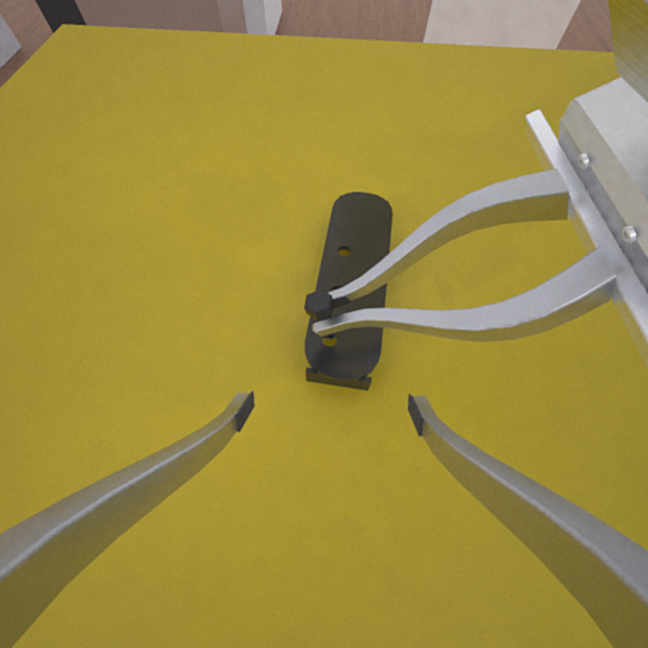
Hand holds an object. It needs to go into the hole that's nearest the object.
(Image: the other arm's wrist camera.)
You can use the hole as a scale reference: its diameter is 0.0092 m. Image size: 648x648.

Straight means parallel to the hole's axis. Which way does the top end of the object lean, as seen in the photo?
Left
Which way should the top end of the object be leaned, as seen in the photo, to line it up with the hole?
Right
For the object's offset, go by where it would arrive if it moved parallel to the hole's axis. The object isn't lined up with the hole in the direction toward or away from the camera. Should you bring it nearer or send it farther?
Farther
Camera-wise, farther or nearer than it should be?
Nearer
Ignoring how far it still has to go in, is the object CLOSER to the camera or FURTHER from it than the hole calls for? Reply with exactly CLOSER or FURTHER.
CLOSER
